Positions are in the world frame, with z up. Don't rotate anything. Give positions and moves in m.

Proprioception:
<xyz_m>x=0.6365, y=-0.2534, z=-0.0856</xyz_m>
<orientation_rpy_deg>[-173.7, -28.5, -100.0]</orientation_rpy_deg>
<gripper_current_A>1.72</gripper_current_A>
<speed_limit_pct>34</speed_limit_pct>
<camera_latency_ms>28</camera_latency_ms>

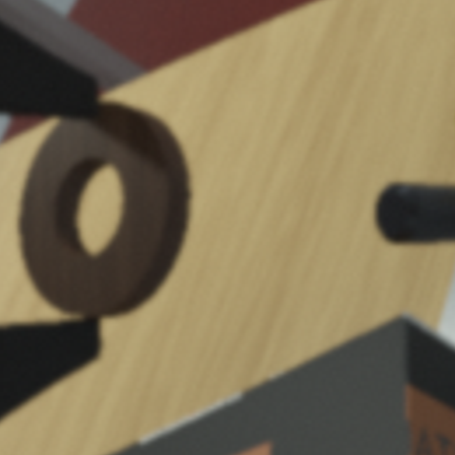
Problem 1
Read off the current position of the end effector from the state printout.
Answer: x=0.6365, y=-0.2534, z=-0.0856
